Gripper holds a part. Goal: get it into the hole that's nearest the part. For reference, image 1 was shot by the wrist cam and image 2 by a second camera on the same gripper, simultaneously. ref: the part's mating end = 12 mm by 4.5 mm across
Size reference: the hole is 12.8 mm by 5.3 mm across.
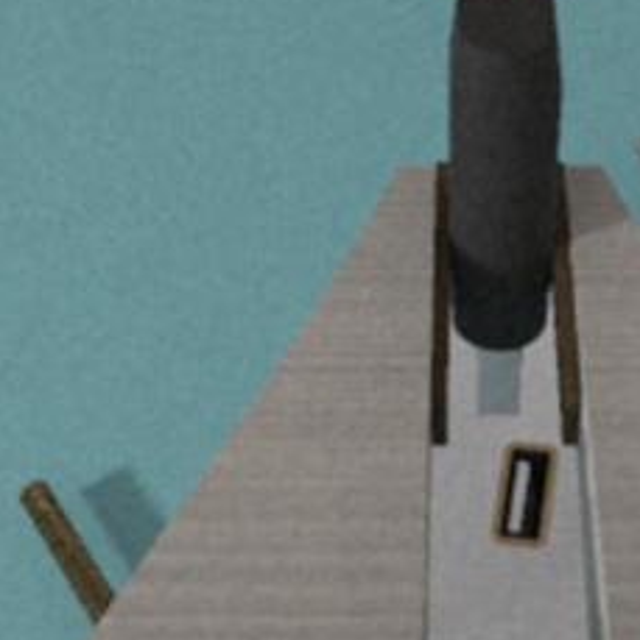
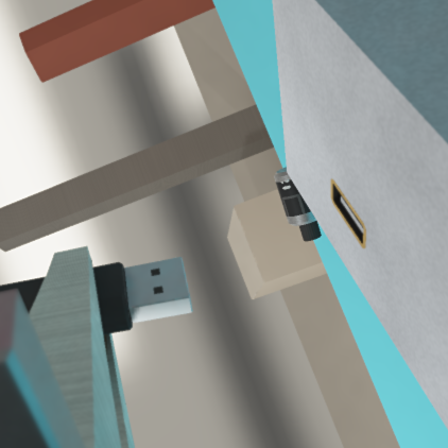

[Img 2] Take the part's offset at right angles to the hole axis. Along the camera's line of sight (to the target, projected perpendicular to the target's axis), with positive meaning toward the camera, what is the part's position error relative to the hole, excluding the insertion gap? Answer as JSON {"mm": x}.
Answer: {"mm": 1.6}
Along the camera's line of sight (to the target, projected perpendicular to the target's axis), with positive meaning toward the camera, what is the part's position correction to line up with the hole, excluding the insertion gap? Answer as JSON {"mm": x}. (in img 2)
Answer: {"mm": -1.6}
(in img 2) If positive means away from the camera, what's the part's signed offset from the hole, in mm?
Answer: -1.6 mm
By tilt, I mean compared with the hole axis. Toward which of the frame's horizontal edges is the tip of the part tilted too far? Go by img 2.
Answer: Toward the bottom edge
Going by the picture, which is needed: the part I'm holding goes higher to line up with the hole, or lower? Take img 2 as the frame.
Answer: higher
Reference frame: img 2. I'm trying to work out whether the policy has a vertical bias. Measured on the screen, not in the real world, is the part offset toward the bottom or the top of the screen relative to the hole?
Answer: Bottom
